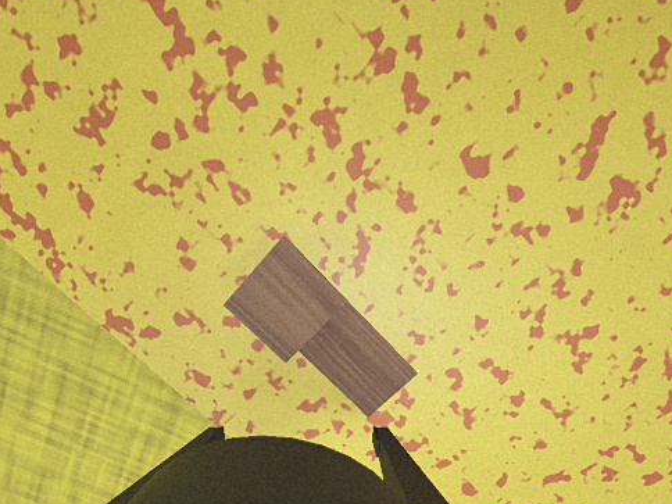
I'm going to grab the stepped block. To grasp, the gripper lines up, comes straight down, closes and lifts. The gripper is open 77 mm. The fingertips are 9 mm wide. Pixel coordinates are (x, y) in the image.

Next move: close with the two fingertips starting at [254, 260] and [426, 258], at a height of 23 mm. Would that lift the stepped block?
No.
